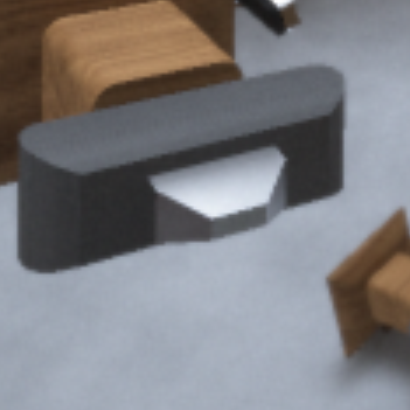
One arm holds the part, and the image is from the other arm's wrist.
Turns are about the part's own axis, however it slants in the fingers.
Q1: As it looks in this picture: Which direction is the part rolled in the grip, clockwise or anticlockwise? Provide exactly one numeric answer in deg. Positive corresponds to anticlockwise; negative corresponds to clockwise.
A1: -19
